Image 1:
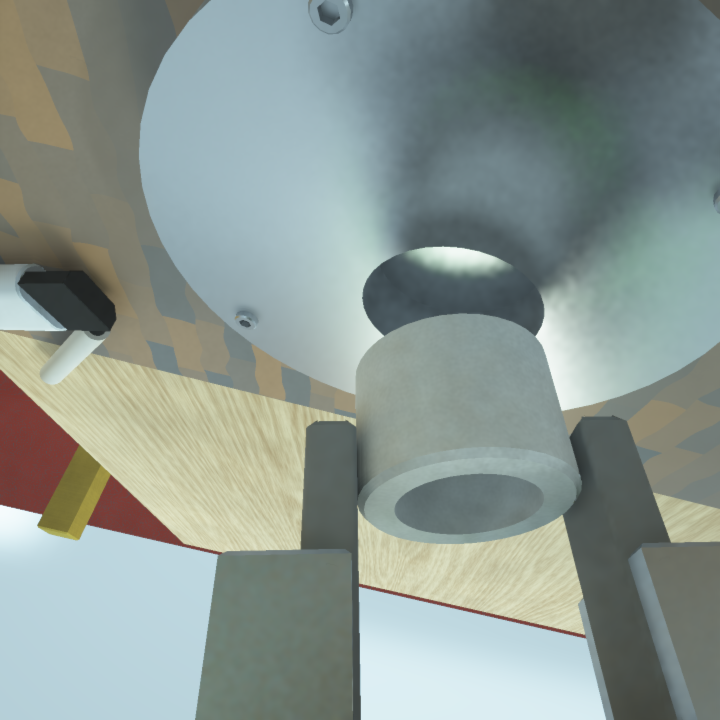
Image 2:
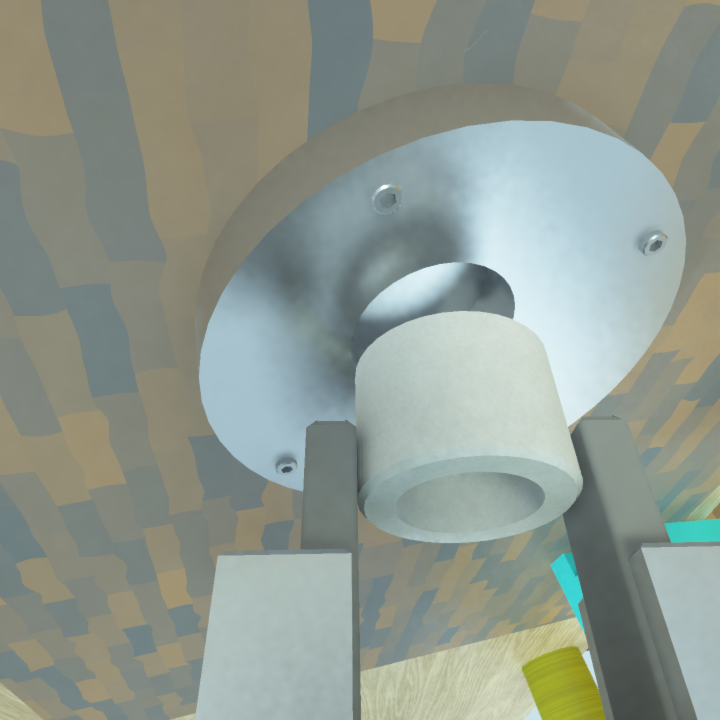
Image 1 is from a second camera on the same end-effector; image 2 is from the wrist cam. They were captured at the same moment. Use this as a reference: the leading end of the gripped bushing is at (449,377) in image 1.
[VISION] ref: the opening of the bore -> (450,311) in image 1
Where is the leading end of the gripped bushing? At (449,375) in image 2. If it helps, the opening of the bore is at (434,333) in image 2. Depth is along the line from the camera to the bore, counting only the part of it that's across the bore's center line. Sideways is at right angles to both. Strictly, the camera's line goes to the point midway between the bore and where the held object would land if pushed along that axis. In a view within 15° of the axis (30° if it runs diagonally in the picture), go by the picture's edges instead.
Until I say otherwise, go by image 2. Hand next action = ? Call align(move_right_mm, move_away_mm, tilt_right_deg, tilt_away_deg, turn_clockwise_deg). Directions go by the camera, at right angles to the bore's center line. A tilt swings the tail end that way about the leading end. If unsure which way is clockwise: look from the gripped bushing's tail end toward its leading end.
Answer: align(1.0, 3.2, 14, 0, 0)
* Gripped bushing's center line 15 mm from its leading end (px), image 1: (458,440)
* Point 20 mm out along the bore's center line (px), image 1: (437,389)
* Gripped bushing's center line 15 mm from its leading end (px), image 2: (458,438)
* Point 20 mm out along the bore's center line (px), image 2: (466,398)
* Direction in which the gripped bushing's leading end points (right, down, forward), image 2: [-0.02, -0.79, 0.62]
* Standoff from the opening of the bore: 15.2 mm
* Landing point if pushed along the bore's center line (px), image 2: (426,326)
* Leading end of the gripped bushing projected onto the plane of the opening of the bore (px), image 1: (458,320)
